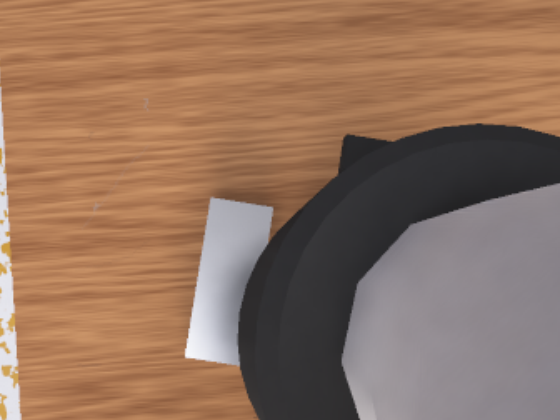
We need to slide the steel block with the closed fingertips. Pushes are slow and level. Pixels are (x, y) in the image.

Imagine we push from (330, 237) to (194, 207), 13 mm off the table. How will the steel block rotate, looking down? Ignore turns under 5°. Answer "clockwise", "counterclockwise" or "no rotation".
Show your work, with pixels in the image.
In the image, it goes mostly left.
The center of mass is at (227, 282).
The push's line passes above the center of mass.
Pushing left, above the center of mass, turns it counterclockwise.
Answer: counterclockwise
